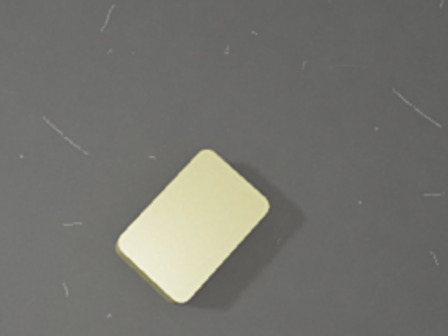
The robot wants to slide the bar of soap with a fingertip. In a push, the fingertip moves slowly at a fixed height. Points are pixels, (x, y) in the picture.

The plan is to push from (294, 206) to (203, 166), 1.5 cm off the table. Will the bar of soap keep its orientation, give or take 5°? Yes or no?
No
